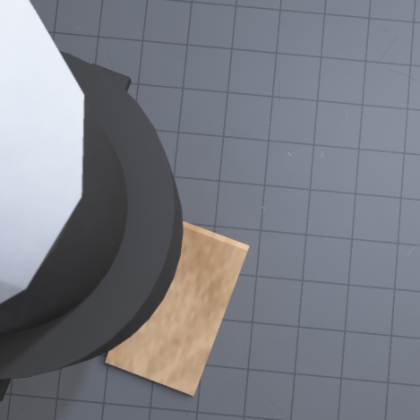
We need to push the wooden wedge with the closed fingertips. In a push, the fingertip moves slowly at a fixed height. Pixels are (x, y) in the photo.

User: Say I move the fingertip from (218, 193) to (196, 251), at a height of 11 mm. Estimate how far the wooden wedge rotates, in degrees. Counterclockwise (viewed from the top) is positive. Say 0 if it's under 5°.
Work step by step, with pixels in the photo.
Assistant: In the photo, it goes mostly down.
The center of mass is at (183, 285).
The push's line passes through the center of mass.
Pushing down, through the center of mass, slides it with almost no turn.
Answer: 0
